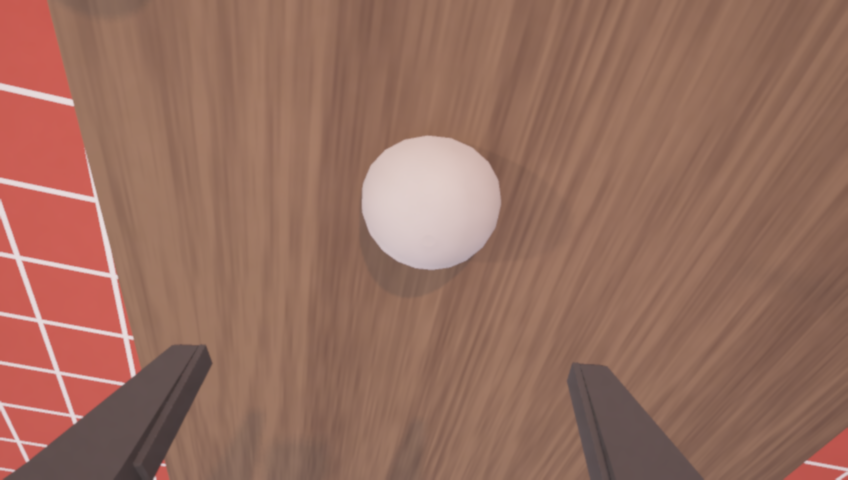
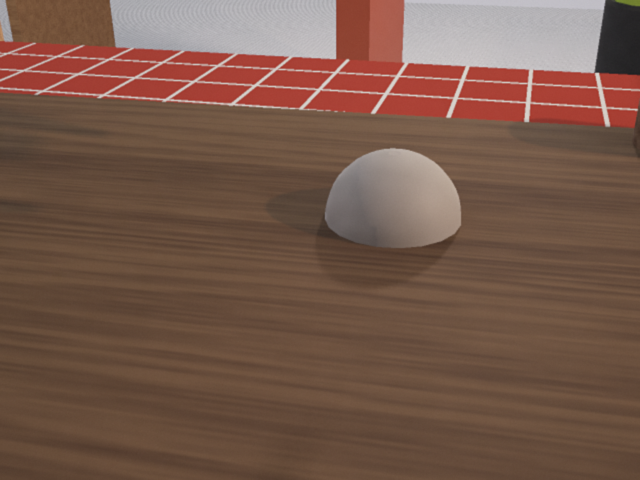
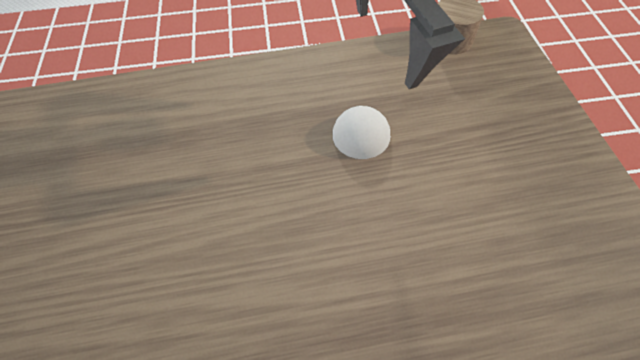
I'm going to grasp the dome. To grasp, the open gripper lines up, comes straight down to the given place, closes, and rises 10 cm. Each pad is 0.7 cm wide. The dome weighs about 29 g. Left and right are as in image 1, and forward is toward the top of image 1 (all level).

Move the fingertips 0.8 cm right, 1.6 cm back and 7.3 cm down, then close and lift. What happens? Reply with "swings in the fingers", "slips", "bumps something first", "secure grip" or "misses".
slips

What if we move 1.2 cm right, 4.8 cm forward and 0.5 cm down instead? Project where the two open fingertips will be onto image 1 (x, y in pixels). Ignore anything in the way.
(219, 156) and (682, 173)

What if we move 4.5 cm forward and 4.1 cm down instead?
(229, 98) and (568, 110)

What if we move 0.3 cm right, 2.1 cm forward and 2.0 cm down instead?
(232, 231) and (579, 245)

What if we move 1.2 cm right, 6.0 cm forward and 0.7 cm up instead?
(162, 117) and (741, 137)

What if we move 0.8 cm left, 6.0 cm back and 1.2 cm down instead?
(248, 448) and (502, 462)

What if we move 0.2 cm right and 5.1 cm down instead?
(281, 228) and (542, 239)

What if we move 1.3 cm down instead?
(231, 312) and (558, 328)
